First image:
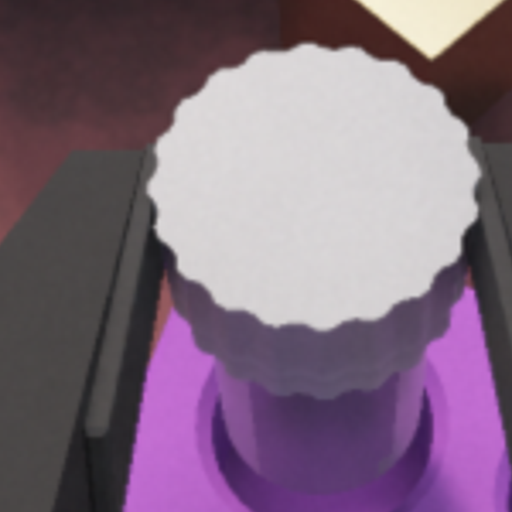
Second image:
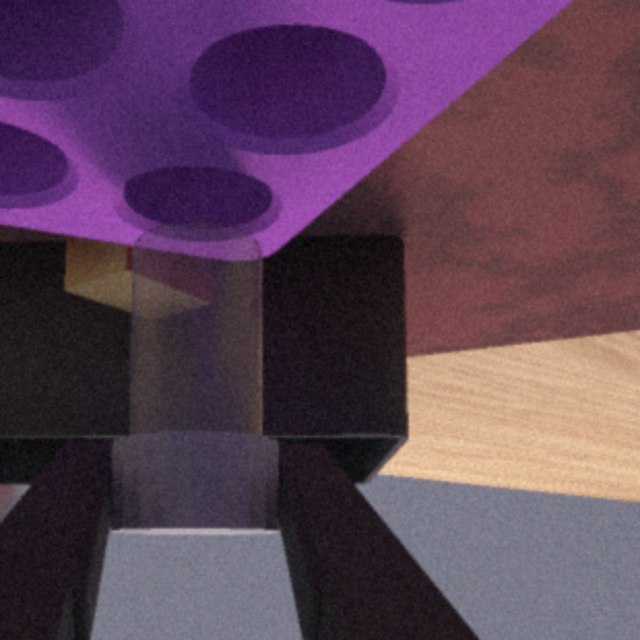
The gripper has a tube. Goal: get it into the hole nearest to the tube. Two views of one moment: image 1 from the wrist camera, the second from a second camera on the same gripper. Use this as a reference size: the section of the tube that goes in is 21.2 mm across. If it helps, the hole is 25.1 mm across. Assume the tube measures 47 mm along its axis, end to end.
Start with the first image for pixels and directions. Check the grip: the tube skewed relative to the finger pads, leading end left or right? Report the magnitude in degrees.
0°
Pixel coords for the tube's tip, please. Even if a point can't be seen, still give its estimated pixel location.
(322, 402)
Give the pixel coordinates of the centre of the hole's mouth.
(323, 420)
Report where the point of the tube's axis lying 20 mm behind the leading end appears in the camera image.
(319, 323)
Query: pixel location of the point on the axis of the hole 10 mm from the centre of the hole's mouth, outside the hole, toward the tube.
(322, 385)
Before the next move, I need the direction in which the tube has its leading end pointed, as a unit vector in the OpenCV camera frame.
[-0.04, 0.51, 0.86]
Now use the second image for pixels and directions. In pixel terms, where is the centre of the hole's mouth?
(198, 207)
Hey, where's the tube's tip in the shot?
(197, 245)
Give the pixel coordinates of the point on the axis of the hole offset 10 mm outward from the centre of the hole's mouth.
(197, 265)
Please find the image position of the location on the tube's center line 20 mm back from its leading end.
(196, 363)
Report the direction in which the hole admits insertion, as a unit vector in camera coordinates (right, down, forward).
[0.01, -0.99, 0.13]
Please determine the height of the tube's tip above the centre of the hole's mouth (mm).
6.8
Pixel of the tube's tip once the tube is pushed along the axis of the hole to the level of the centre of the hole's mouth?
(198, 206)
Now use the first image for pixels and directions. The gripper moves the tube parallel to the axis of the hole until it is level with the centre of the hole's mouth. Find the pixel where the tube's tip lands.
(322, 425)
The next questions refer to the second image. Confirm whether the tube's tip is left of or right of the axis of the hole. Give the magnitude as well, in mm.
0.0 mm
